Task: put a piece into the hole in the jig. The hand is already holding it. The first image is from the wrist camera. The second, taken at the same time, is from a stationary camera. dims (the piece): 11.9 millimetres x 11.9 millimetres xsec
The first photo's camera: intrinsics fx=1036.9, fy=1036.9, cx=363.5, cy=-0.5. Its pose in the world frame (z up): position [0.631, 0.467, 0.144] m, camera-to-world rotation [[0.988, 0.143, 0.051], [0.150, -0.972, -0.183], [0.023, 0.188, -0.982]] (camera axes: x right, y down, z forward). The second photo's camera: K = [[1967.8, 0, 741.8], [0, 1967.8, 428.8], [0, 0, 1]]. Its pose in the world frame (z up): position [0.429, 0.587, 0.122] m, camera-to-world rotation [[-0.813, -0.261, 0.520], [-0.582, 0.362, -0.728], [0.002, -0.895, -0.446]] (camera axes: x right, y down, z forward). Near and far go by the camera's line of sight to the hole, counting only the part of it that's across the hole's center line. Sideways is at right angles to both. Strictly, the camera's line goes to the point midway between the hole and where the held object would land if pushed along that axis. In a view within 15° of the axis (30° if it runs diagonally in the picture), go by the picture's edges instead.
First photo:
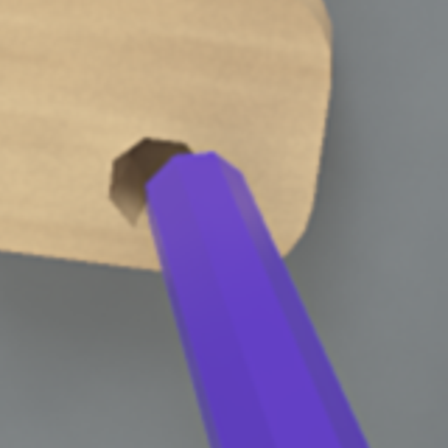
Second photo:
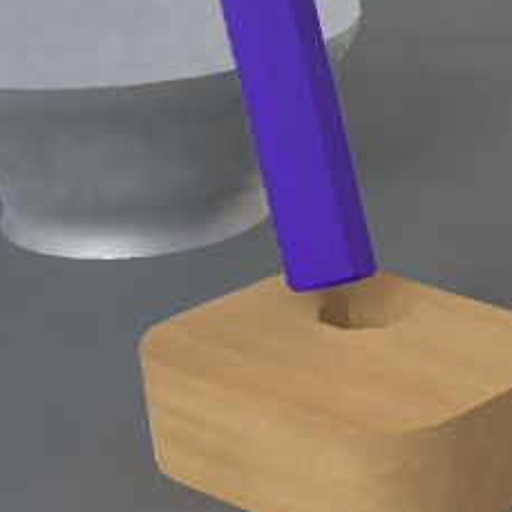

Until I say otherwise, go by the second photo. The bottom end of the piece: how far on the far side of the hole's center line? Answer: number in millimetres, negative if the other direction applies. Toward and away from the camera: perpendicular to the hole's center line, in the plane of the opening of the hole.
2.9
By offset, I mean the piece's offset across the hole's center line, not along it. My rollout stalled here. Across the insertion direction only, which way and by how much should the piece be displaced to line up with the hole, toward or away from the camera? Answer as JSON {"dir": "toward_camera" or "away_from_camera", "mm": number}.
{"dir": "toward_camera", "mm": 2.9}
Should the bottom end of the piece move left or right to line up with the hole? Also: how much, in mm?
Right, 3.9 mm
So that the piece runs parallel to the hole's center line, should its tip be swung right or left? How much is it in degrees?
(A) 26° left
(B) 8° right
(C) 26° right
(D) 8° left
D
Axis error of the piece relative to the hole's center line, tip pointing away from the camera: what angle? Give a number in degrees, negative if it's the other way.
-19
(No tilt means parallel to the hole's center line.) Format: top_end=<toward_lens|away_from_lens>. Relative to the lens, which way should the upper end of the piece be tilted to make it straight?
top_end=toward_lens
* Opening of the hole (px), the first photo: (159, 186)
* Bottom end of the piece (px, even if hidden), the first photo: (194, 192)
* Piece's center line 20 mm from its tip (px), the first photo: (227, 284)
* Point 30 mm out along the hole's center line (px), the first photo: (108, 295)
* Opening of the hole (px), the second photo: (365, 310)
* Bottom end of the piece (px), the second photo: (333, 284)
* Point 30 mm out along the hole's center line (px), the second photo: (346, 98)
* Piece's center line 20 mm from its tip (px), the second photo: (299, 139)
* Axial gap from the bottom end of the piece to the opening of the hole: 3.1 mm
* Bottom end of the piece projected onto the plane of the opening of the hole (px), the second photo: (335, 305)
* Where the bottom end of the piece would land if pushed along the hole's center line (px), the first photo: (197, 183)
